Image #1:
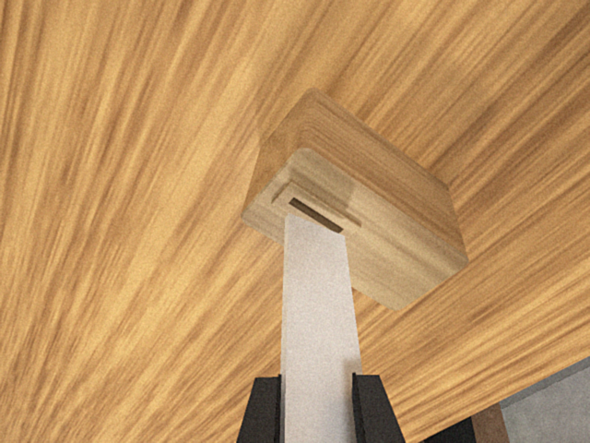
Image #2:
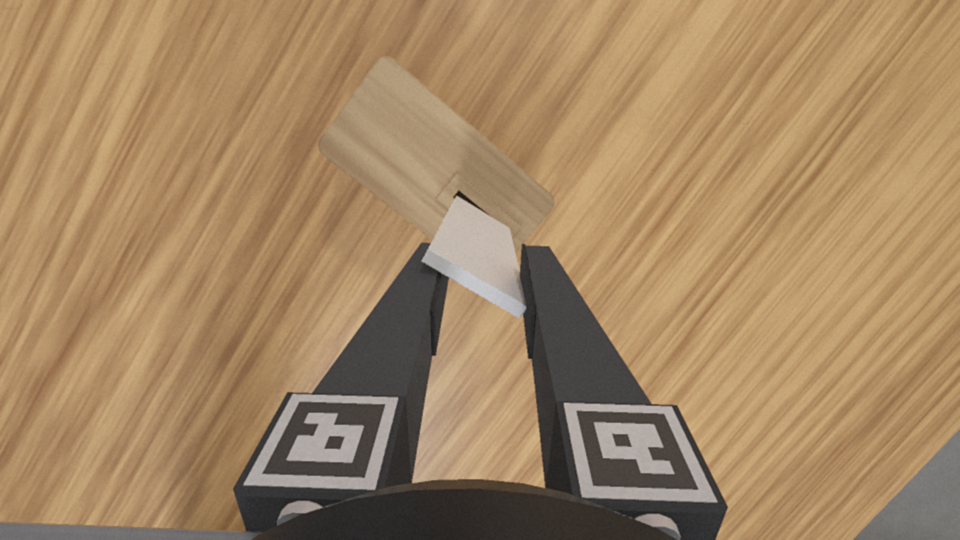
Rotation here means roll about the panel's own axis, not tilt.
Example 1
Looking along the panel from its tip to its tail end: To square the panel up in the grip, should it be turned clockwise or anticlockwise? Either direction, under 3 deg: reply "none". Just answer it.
Clockwise
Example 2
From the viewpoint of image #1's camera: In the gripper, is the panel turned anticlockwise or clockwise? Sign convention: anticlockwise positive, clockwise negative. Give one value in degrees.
-30
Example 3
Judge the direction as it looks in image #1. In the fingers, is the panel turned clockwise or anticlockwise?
Clockwise
